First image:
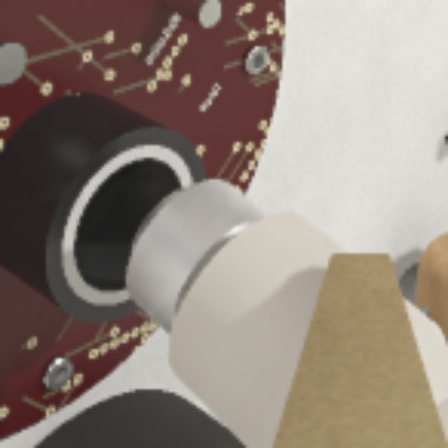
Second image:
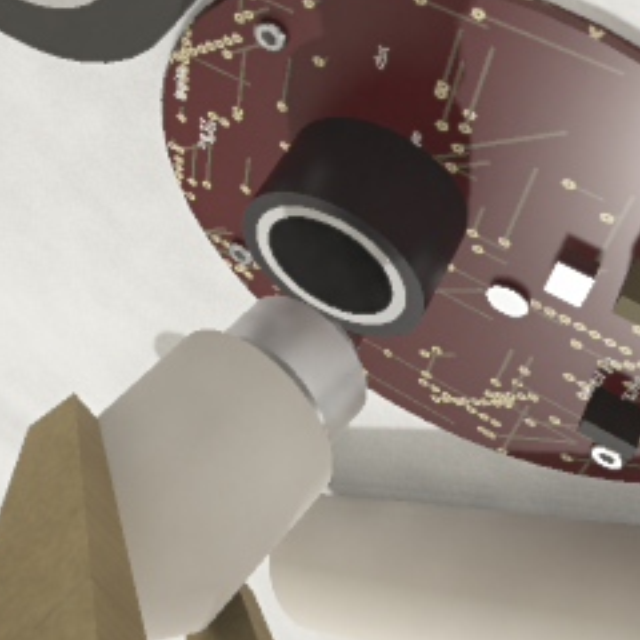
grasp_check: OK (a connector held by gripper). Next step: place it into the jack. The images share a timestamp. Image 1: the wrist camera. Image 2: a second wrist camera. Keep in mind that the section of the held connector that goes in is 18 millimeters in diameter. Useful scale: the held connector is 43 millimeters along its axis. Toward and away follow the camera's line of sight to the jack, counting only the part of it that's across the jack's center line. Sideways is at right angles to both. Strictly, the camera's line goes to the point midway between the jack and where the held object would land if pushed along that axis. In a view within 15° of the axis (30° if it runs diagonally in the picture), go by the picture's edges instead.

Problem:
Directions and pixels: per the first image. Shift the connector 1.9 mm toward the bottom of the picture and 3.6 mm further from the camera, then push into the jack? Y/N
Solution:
No. Tilt the connector's rear end 9° toward the top of the picture and 9° nearer to the camera, pivoting on its tip. Then make that move, and slide it straight in.
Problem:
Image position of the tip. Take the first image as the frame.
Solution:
(170, 230)
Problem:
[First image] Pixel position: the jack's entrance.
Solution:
(130, 224)
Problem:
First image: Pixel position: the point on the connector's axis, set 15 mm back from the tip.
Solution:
(249, 301)
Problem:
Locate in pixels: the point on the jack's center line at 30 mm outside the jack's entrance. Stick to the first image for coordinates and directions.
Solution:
(288, 319)
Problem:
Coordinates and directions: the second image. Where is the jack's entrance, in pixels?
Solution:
(328, 266)
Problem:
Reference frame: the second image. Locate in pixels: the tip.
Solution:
(317, 344)
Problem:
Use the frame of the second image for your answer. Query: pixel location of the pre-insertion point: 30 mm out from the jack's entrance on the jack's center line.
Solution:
(214, 452)
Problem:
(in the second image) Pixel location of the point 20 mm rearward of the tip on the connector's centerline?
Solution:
(219, 445)
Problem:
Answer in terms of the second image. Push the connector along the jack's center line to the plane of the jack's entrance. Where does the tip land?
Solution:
(352, 286)
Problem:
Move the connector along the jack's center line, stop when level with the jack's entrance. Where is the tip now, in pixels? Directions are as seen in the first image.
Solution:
(122, 202)
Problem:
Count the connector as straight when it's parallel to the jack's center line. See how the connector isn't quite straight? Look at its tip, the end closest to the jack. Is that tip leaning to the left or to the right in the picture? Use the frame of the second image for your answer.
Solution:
Right
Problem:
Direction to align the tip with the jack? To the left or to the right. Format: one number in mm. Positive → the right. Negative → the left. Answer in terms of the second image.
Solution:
-3.9
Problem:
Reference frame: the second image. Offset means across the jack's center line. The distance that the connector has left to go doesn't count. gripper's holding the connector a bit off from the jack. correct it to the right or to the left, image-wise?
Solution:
to the left
